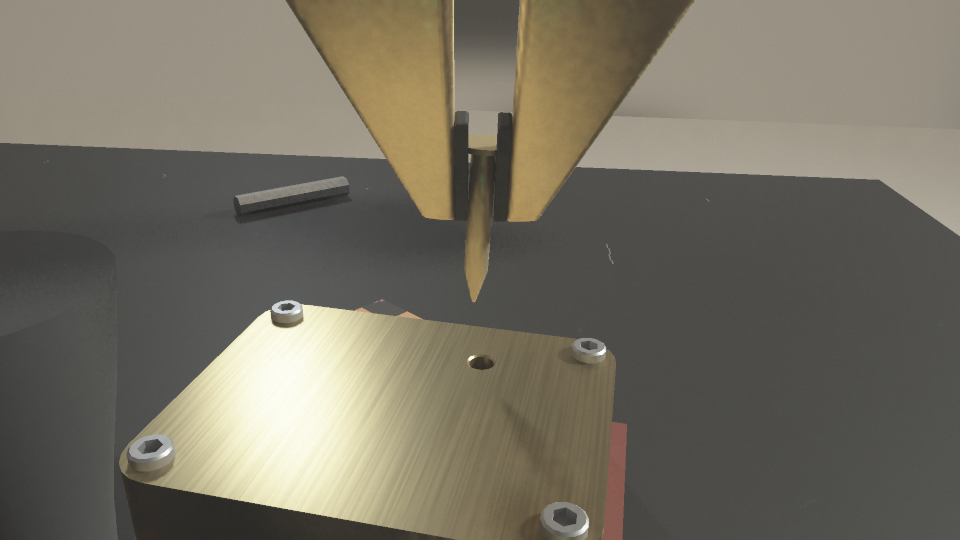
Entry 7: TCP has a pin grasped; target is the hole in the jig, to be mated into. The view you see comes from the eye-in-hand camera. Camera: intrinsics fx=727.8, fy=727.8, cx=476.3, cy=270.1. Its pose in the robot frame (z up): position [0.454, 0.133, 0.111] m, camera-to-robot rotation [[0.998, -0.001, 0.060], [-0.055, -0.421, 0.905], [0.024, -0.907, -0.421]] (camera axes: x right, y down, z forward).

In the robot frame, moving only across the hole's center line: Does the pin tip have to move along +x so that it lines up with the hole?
yes
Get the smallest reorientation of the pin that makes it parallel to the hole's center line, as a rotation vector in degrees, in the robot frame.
[-1, -2, 0]
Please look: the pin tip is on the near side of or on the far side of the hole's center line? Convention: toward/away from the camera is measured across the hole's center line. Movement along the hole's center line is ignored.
far side
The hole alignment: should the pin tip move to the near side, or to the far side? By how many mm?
near side, 3.0 mm
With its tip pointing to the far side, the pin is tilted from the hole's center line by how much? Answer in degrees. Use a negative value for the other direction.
1
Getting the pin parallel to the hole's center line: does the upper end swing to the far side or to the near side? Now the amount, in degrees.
far side, 1°
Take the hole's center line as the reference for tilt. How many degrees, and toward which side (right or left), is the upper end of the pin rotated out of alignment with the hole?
2° to the right
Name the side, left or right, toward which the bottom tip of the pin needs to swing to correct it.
right
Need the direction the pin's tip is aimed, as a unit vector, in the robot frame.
[-0.04, 0.02, -1.00]
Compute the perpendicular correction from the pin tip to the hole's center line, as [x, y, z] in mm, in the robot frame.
[1.6, -3.1, 0.0]
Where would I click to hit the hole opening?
(481, 362)
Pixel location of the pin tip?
(473, 301)
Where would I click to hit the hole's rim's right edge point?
(493, 362)
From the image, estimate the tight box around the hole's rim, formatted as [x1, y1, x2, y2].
[468, 355, 493, 368]
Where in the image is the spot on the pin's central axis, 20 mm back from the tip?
(480, 201)
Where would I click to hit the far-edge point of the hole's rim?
(481, 355)
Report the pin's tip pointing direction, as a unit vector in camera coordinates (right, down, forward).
[-0.06, 0.90, 0.43]
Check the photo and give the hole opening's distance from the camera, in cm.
14.1 cm
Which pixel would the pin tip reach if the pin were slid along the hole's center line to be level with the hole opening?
(472, 353)
